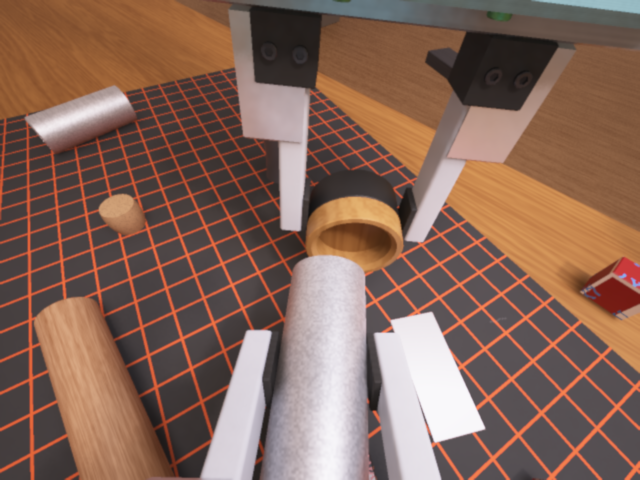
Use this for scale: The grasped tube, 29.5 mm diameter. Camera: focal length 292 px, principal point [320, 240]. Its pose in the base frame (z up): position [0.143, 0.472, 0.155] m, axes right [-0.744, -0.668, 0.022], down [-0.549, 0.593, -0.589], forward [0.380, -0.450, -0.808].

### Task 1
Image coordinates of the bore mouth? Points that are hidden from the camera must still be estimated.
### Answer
[353, 250]
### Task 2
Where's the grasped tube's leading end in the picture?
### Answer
[328, 276]
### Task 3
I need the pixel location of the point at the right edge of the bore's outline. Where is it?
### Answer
[391, 250]
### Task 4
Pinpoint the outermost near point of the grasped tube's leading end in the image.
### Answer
[327, 255]
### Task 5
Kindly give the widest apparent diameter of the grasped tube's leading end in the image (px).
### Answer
72 px
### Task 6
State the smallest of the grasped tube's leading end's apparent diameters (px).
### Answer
38 px
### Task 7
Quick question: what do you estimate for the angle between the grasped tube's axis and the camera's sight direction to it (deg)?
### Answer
59 deg
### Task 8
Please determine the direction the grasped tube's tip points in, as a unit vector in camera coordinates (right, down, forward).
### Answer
[0.08, -0.78, 0.62]
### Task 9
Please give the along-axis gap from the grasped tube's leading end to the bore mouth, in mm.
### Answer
11.9 mm
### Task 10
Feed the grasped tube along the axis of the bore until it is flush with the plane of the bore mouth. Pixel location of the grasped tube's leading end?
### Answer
[329, 252]
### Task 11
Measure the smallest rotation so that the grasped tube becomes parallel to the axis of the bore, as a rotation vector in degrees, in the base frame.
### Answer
[-1, -1, 2]
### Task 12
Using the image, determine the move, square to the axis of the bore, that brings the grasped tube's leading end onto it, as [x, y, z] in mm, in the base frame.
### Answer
[-7.9, -6.5, 2.5]
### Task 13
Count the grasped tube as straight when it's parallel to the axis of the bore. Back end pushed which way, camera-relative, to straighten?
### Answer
Away from the camera.
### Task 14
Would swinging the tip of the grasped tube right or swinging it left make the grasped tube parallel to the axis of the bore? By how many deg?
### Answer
left, 2 deg
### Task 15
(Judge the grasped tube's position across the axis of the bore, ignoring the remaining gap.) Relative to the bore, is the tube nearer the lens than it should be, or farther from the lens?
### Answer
Farther
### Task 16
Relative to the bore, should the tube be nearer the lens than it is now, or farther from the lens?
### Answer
Nearer
